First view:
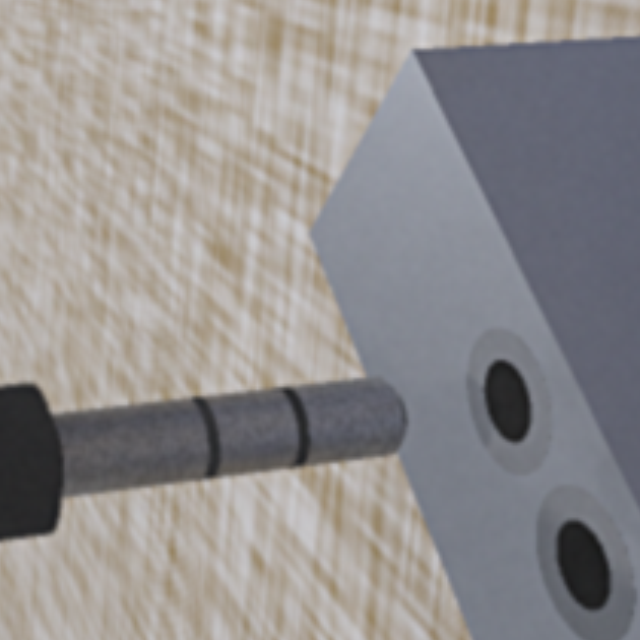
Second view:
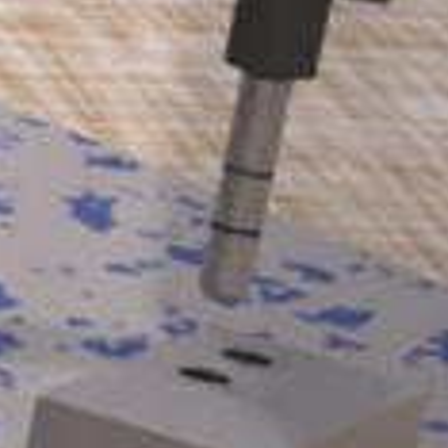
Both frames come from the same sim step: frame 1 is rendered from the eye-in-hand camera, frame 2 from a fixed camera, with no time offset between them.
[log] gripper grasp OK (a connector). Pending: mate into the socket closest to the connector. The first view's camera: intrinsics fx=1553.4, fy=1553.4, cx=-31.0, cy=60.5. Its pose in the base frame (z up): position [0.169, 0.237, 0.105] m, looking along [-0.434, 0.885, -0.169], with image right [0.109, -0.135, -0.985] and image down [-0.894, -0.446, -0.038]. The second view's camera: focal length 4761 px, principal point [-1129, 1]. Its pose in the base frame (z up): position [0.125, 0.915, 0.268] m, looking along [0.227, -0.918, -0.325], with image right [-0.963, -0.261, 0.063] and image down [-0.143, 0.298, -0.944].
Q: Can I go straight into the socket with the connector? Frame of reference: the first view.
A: Yes. It's lined up and straight, so guide it straight in.
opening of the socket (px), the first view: [507, 401]
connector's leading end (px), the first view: [393, 414]
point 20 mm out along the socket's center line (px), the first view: [285, 428]
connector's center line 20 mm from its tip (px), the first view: [162, 442]
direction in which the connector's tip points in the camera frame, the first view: [0.97, -0.05, 0.25]
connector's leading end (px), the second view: [221, 297]
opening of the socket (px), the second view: [204, 376]
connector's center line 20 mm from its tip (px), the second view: [253, 145]
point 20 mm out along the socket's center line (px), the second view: [237, 225]
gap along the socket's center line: 0.010 m
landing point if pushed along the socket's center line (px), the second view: [204, 376]
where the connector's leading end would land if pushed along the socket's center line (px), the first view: [507, 400]
